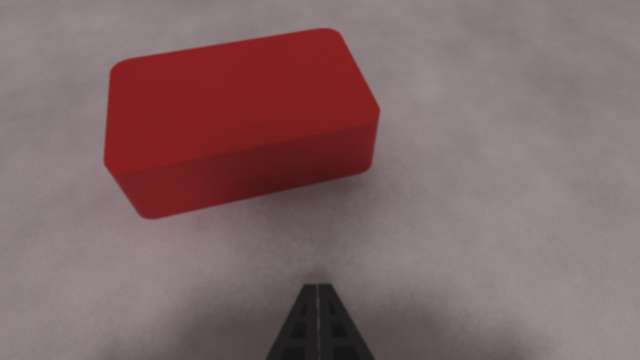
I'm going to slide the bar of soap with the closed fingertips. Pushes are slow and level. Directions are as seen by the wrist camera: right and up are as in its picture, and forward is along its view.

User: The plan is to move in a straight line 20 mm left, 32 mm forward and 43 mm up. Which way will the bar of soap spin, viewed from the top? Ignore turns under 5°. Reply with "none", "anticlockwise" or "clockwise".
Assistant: none

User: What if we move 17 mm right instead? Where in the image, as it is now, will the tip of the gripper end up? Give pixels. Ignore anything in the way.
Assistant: [382, 298]

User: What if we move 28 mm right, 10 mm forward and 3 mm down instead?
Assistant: [413, 300]

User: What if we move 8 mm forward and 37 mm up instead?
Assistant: [319, 159]

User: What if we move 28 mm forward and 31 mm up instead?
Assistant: [318, 180]
